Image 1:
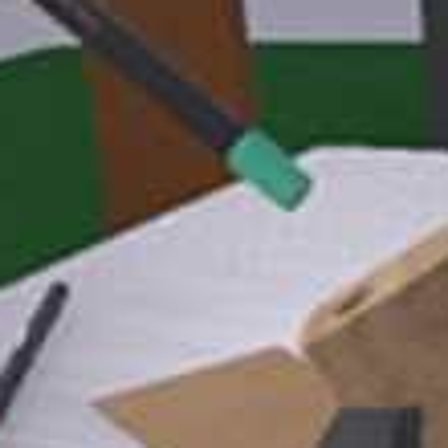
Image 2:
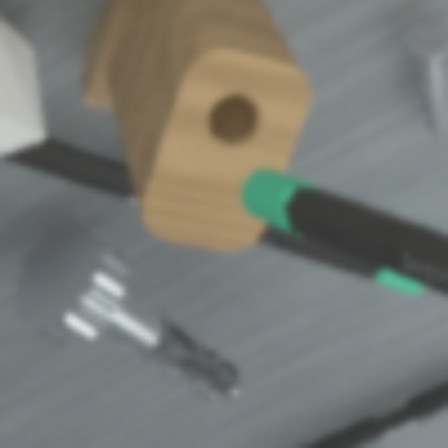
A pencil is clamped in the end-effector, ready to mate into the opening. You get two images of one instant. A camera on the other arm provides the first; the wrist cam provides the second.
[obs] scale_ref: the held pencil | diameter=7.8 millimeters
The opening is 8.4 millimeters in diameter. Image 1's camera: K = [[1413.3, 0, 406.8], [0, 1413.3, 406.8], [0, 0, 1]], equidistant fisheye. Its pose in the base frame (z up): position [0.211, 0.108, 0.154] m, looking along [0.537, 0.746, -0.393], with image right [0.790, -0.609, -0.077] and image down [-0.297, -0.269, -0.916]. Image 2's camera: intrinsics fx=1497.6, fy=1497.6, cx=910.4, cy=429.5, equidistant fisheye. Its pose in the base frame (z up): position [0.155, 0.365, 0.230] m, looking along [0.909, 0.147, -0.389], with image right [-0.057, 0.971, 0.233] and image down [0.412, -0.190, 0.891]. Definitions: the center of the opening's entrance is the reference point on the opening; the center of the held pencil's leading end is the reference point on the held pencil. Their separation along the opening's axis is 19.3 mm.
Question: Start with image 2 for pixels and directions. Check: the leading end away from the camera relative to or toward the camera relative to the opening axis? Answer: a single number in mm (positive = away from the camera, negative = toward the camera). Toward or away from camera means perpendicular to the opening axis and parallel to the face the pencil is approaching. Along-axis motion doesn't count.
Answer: 3.6

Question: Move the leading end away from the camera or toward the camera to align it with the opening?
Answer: Toward

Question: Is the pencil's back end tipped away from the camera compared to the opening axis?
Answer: No

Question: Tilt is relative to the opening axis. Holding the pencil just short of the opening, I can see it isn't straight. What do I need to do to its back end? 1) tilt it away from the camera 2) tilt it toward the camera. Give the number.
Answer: 1

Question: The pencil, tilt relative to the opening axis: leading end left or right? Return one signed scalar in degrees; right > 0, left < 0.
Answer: -20

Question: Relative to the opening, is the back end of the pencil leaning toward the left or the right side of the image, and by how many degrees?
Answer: Toward the right side, 20 degrees
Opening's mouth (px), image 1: (352, 300)
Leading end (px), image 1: (303, 198)
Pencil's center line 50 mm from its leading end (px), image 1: (88, 21)
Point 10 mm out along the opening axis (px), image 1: (318, 254)
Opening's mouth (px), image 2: (233, 120)
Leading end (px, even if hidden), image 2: (259, 191)
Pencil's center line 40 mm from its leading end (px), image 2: (398, 245)
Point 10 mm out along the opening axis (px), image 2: (243, 145)
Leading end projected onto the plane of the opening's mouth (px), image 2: (237, 140)
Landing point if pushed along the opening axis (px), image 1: (367, 287)

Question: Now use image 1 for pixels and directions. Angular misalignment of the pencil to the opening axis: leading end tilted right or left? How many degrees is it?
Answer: Right, 14 degrees

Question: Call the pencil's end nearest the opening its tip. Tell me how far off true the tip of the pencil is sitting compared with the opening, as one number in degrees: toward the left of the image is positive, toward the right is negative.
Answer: -14°
